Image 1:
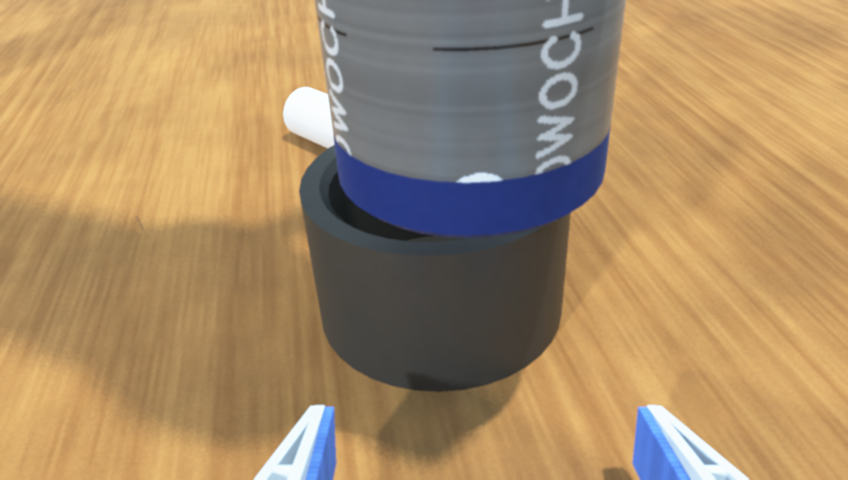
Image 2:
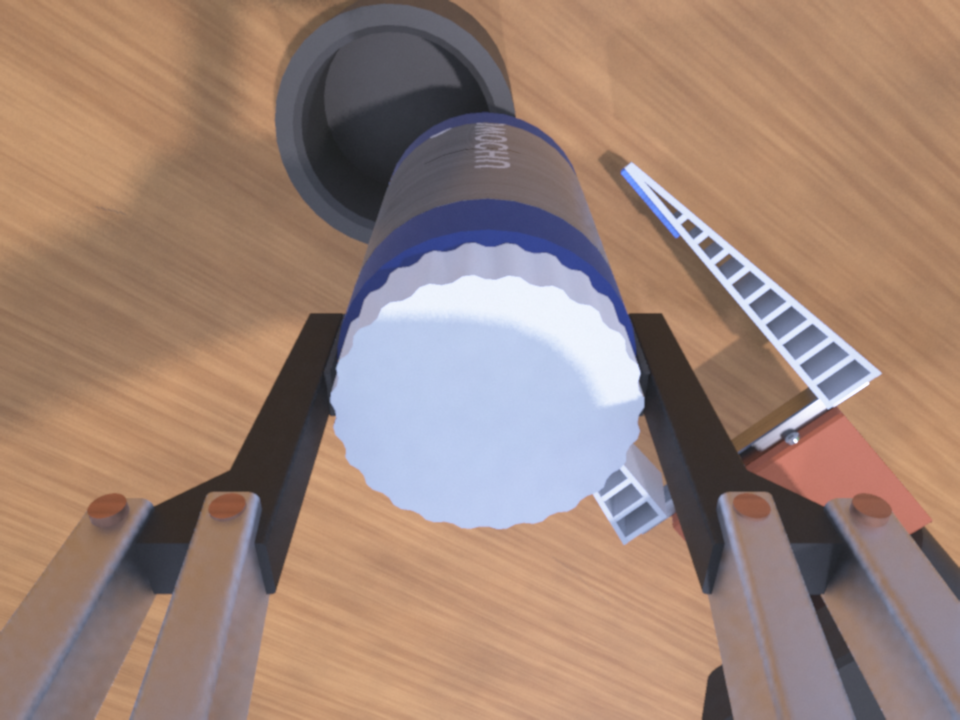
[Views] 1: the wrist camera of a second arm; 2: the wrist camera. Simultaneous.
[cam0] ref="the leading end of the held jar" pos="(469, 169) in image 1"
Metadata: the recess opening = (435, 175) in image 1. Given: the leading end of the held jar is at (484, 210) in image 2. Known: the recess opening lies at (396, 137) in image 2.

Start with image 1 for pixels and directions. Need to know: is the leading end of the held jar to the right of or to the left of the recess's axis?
right
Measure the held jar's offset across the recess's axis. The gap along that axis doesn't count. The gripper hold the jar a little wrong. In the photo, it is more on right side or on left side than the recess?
Right side
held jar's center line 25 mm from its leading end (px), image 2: (484, 246)
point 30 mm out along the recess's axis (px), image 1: (430, 60)
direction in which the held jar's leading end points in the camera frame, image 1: [0.05, 0.82, 0.57]
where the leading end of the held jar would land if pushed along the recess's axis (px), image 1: (470, 238)
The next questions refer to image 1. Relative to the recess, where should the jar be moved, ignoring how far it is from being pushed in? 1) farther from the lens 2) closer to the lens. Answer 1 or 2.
1
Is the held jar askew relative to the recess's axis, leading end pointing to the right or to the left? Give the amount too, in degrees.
0.0 degrees
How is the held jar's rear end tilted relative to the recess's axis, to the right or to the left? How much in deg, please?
0.0 degrees
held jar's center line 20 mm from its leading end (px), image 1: (469, 75)
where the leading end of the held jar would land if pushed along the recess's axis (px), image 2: (484, 190)
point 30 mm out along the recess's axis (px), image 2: (384, 169)
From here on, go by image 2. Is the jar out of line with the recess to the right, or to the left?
right
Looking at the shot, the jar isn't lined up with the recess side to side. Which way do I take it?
Left
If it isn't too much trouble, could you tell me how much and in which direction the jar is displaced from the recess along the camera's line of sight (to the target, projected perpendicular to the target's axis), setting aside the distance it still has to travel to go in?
10.7 mm away from the camera
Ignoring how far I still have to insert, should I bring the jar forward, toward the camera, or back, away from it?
I should bring it forward.
